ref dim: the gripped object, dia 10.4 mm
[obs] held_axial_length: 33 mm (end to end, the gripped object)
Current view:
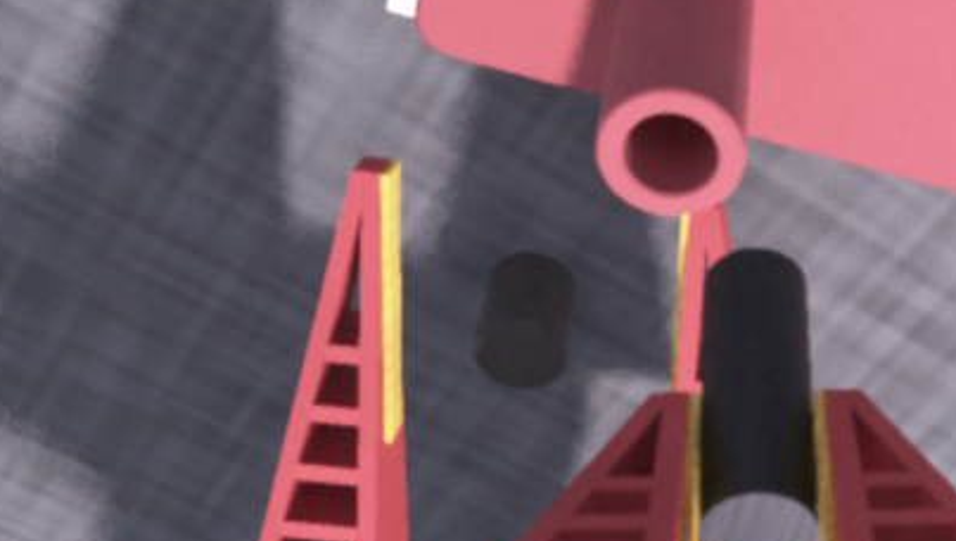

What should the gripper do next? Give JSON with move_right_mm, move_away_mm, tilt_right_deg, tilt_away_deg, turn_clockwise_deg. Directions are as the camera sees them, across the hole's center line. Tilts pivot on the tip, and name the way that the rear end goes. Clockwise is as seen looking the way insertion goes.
{"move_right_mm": -10.0, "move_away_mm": 5.7, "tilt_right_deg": -3, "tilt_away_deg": -2, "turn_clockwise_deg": 0}
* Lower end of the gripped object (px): [754, 288]
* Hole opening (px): [670, 155]
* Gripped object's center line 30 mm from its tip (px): [758, 512]
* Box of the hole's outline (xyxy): [622, 114, 717, 195]
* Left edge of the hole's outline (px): [622, 151]
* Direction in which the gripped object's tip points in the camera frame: [-0.03, -0.73, 0.68]
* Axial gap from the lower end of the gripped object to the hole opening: 30.3 mm
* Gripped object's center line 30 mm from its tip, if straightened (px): [744, 500]
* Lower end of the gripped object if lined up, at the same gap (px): [650, 325]
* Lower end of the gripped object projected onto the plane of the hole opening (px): [762, 120]
